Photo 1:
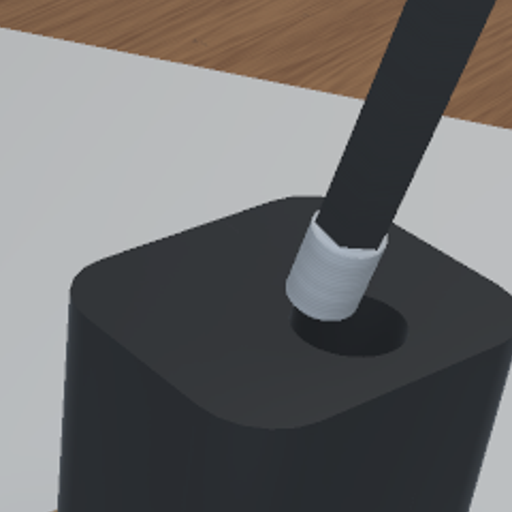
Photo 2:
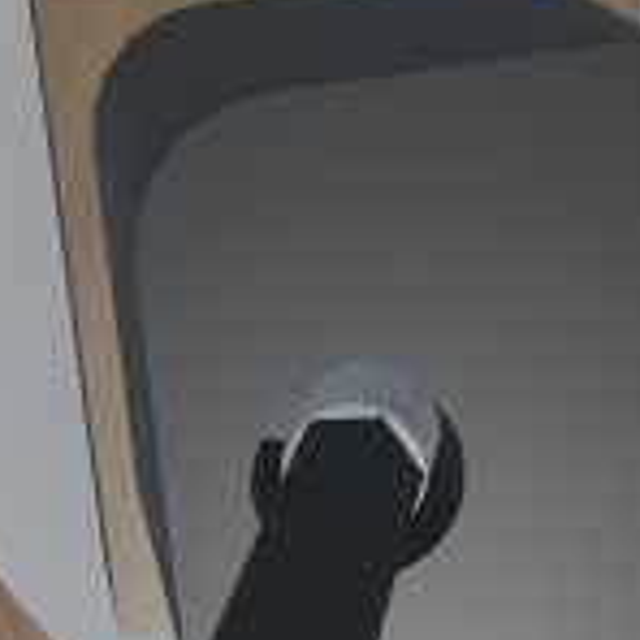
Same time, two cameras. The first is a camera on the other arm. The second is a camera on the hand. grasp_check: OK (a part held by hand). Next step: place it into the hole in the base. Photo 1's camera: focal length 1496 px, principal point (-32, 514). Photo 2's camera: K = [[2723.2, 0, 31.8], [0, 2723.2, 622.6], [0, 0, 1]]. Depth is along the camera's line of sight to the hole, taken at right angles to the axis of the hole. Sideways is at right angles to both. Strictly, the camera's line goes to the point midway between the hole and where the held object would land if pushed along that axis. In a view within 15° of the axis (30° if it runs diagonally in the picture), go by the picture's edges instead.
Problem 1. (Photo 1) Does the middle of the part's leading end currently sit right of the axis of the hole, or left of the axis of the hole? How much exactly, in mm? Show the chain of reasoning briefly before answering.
Leading end at (319, 299), hole at (348, 323)
Gap along the axis ≈ 5.4 mm
Pushed straight in, it lands at (313, 334)
Its miss has a component of 33.2 px left
Scale that way ≈ 7.86 px/mm
Offset = 33.2 / 7.86 = 4.2 mm
Answer: Left, 4.2 mm

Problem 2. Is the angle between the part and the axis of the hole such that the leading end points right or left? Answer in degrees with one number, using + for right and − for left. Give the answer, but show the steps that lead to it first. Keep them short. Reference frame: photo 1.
Leading end at (319, 299)
30 mm back along its center line: (403, 108)
If it were straight, that would be at (360, 73)
The difference has a component of 49.0 px right
At about 9.1 px/mm, that's 49.0 / 9.1 = 5.4 mm
Its rear end leans asin(5.4 / 30) = 10° that way, so its leading end points left
Answer: -10

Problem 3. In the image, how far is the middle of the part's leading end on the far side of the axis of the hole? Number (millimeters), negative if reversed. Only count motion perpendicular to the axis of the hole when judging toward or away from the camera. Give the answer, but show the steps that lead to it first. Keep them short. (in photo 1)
Photo 1: leading end at (319, 299), hole at (348, 323)
Photo 2: leading end at (371, 423), hole at (358, 480)
Let g be the gap along the axis, d the offset away from photo 1's camera, and s the offset to the right in photo 1
s ≈ -4.2 mm
In photo 1 it looks 2.5 mm out along the axis: 0.85 g + 0.53 d + 0.01 s = 2.5
In photo 2 it looks -3.1 mm out along the axis: 0.33 g + 0.88 d + 0.33 s = -3.1
Solving: g = 5.5 mm, d = -4.0 mm
Answer: -4.0

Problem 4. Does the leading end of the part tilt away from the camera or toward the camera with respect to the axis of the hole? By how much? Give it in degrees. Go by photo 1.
Away, 11°

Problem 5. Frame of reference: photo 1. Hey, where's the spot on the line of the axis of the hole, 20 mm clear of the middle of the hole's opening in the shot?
(376, 184)

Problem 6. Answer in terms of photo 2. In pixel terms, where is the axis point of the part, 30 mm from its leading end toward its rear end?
(319, 568)

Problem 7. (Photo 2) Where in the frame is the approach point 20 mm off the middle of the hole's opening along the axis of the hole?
(406, 572)

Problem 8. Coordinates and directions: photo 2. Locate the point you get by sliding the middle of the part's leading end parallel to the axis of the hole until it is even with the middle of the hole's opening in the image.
(359, 402)

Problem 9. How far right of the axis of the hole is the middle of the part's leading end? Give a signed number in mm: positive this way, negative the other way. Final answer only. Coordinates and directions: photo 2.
2.7

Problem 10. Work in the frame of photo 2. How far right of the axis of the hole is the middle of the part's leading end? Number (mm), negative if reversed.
2.7

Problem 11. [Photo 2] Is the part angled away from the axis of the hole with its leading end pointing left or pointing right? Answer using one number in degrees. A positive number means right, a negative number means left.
13

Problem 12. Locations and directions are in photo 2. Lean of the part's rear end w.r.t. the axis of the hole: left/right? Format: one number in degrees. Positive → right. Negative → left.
-13
